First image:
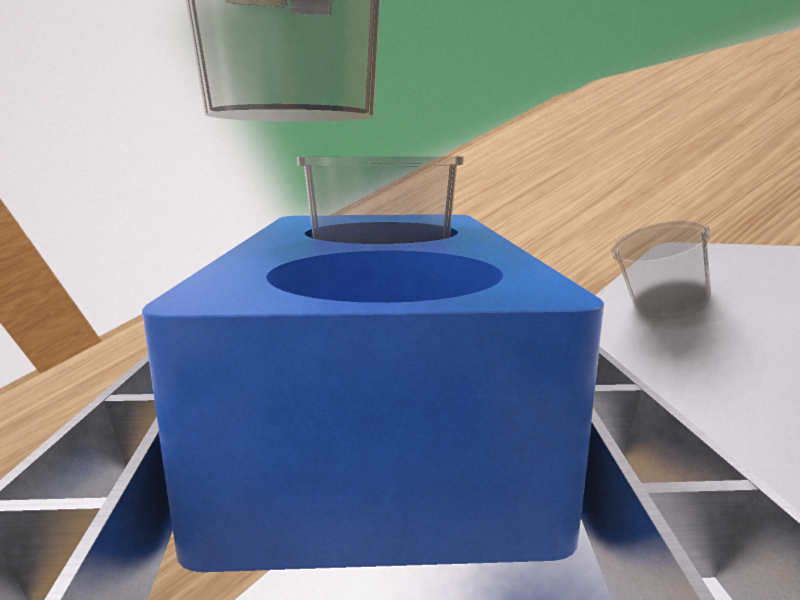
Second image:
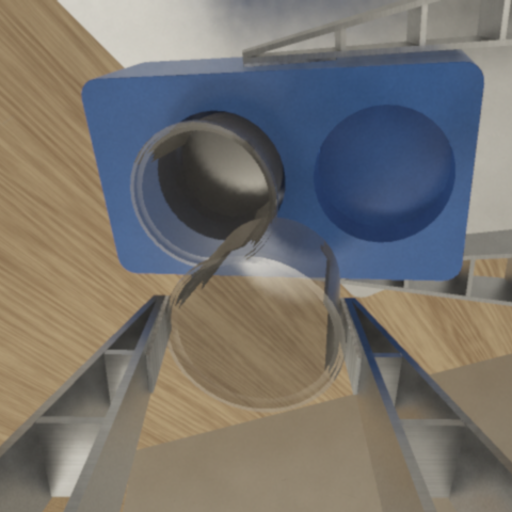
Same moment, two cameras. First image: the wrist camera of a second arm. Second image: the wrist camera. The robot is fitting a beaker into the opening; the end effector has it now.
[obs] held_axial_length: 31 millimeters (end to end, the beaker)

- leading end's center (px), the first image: [291, 116]
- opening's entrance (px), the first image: [385, 271]
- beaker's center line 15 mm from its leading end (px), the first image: [287, 34]
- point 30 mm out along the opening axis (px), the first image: [383, 78]
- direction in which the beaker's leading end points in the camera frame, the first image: [0.00, 0.96, 0.27]
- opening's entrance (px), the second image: [382, 178]
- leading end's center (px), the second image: [277, 276]
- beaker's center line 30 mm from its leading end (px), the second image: [253, 338]
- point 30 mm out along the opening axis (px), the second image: [381, 217]
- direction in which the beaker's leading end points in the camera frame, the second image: [0.18, -0.52, 0.84]
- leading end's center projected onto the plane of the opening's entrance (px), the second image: [292, 237]
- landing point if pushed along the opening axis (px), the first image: [298, 245]

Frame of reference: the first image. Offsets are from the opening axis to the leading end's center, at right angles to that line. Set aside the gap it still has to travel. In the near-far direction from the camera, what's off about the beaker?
It's too far from the camera.

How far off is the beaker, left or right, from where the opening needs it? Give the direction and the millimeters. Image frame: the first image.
16.1 mm left

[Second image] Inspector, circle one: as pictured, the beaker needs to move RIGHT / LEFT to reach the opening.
Right

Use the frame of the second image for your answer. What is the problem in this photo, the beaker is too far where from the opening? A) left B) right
A
